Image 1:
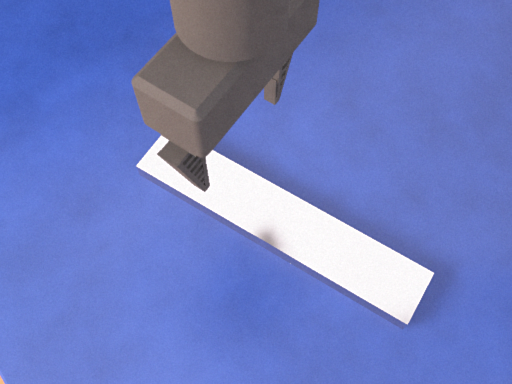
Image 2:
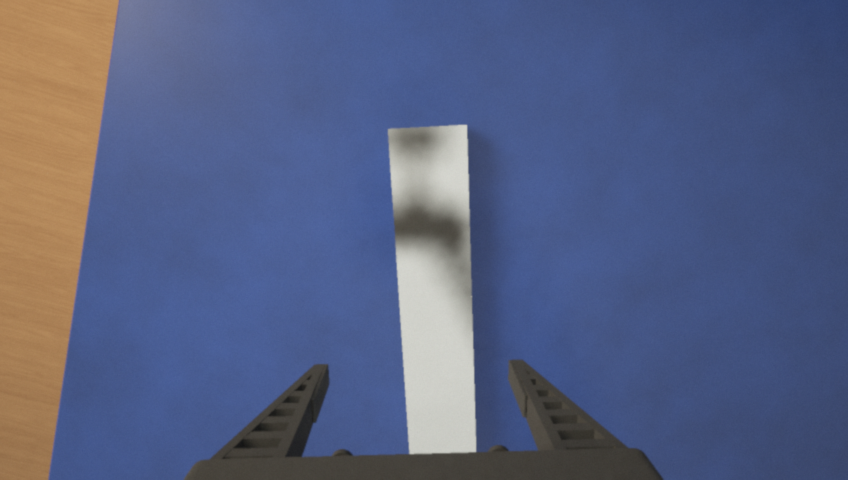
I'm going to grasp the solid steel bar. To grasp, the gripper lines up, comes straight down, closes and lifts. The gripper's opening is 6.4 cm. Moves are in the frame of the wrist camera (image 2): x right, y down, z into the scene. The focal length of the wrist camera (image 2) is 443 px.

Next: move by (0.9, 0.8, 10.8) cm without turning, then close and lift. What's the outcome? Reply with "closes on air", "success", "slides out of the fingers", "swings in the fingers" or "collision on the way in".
success

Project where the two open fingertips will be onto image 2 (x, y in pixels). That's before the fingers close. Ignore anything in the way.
(382, 332) and (488, 330)
